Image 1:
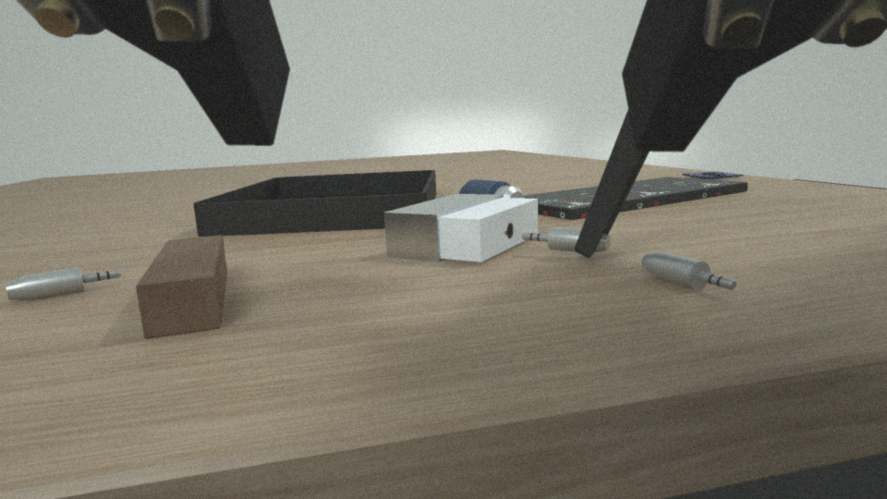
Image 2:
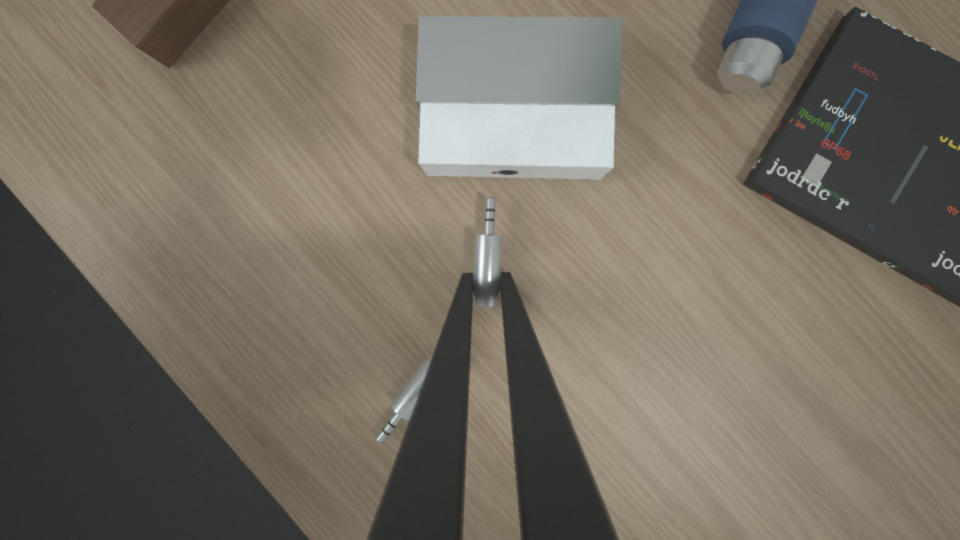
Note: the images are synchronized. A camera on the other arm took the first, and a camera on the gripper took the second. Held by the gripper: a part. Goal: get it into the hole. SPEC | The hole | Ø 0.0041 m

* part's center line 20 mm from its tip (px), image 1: [564, 239]
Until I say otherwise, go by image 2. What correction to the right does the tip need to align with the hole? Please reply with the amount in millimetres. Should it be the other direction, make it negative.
+5.8
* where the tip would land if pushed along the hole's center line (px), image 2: [491, 172]
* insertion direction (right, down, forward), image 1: [-0.86, -0.07, 0.51]
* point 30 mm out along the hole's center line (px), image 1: [571, 234]
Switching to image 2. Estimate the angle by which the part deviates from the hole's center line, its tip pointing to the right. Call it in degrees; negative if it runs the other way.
+1
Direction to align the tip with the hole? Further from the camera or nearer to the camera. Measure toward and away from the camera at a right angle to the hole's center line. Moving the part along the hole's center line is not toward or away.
nearer
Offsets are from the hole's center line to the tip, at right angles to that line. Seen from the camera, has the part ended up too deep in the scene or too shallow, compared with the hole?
Too deep
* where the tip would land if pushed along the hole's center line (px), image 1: [504, 235]
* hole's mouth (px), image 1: [510, 230]
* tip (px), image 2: [491, 197]
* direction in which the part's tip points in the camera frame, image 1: [-0.85, -0.08, 0.53]
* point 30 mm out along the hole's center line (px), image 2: [505, 255]
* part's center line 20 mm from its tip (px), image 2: [488, 252]
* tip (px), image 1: [522, 236]
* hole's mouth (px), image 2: [507, 172]
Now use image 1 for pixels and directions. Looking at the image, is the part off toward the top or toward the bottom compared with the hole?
It's off toward the bottom of the image.
